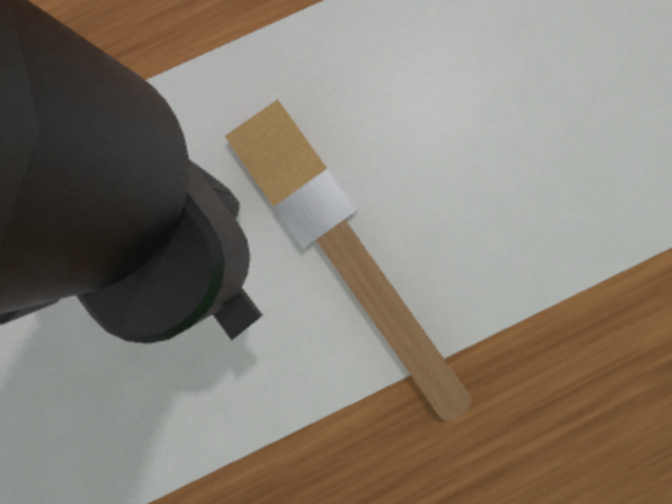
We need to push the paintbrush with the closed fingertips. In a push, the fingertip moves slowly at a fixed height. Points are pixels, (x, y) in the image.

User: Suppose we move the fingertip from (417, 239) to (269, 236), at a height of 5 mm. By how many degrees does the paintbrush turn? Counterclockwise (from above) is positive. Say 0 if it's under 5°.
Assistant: 0
